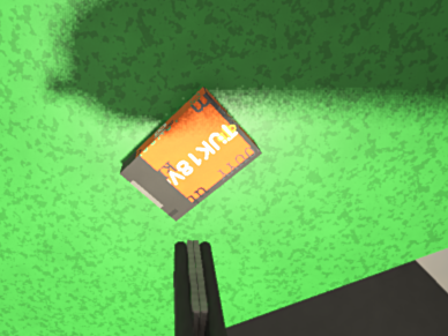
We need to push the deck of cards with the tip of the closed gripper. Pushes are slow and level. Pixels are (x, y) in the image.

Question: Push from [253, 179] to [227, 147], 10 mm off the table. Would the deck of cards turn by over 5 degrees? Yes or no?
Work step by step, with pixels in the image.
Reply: In the image, it goes mostly up.
The center of mass is at [188, 158].
The push's line passes right of the center of mass.
Pushing up, right of the center of mass, turns it counterclockwise.
Answer: Yes
